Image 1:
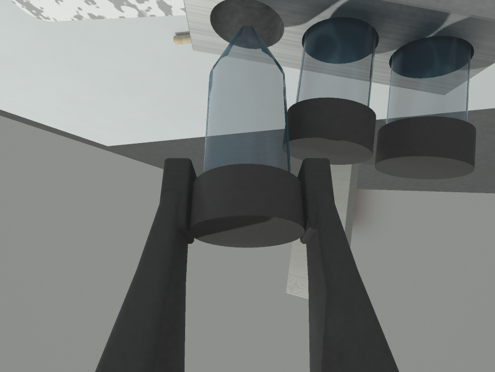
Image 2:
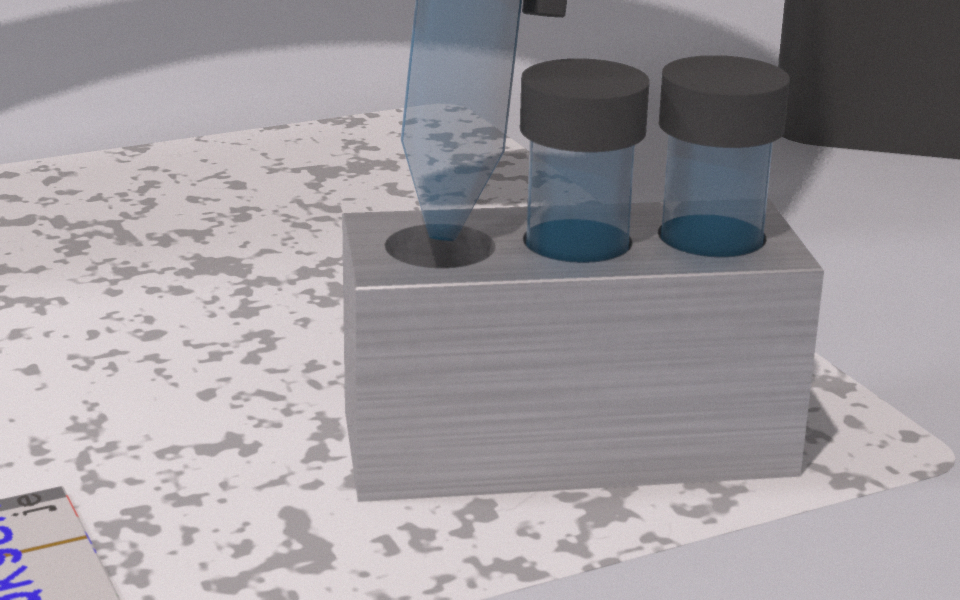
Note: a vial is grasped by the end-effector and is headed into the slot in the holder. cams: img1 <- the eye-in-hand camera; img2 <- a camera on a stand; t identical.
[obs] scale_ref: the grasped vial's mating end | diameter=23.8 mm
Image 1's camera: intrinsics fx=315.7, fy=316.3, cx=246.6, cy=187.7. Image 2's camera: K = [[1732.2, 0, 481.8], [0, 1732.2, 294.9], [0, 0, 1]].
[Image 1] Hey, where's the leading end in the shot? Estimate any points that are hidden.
(247, 33)
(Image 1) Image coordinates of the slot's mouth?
(247, 26)
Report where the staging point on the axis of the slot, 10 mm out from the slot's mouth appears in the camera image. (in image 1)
(242, 53)
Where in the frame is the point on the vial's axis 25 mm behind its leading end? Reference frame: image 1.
(247, 90)
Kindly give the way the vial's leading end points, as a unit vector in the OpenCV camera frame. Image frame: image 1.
[0.00, -0.91, 0.41]
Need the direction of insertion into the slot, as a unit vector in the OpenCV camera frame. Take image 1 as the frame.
[0.15, -0.98, 0.15]
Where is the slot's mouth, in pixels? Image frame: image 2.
(440, 245)
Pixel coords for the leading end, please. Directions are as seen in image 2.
(442, 238)
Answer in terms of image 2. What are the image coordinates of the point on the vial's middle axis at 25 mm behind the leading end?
(454, 129)
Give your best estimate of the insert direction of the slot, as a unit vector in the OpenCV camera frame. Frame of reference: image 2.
[-0.02, 0.90, 0.43]
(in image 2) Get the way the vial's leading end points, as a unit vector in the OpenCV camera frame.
[-0.11, 0.98, 0.15]
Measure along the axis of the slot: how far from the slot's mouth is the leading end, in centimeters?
0.2 cm
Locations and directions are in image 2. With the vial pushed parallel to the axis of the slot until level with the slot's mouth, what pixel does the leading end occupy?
(442, 246)
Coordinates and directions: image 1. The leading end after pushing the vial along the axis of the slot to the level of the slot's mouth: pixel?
(248, 27)
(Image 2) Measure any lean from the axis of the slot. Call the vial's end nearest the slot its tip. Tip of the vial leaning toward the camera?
Yes
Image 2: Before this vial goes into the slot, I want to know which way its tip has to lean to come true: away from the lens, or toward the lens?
Away from the lens
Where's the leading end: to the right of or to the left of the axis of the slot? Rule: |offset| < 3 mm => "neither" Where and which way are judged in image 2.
neither
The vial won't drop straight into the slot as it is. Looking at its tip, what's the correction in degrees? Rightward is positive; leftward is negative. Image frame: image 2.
+6°
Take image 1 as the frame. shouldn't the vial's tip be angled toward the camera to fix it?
yes
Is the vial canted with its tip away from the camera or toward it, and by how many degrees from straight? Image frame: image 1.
Tip away from the camera, 16°
